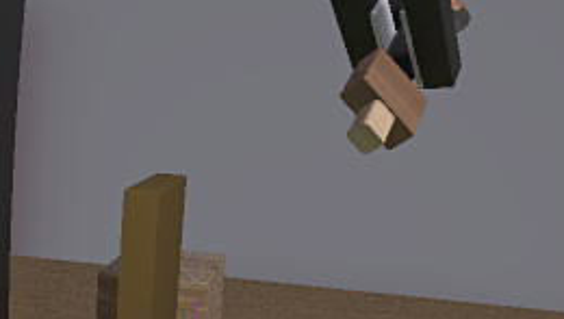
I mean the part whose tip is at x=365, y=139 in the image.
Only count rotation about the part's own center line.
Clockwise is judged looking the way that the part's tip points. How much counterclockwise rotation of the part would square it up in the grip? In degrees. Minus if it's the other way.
+28.3

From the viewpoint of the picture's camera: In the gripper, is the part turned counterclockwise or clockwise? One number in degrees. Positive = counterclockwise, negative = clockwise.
+28.3

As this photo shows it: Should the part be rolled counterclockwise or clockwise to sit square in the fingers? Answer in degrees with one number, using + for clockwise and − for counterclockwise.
+28.3

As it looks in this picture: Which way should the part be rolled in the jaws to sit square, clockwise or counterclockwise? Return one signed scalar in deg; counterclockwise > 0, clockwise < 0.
-28.3
